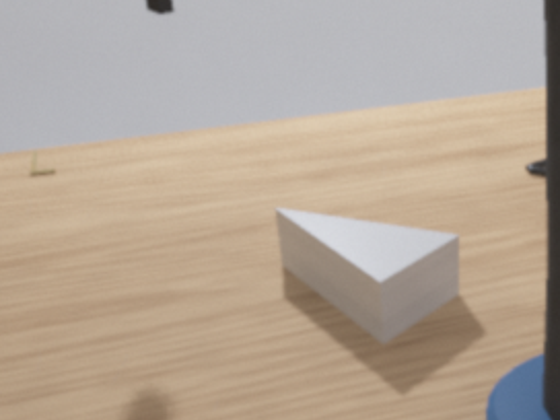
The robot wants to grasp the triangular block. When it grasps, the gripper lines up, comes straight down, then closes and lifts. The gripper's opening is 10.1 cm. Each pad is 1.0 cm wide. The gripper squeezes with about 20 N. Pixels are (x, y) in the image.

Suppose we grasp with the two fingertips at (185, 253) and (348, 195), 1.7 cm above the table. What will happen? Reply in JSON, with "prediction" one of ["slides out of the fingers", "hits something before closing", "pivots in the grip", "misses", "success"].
{"prediction": "misses"}
